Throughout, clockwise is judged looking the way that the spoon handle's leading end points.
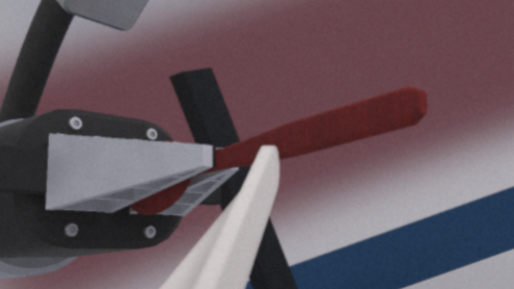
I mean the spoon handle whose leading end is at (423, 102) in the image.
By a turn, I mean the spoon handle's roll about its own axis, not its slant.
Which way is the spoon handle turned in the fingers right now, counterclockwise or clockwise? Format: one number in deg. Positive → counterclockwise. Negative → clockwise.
5
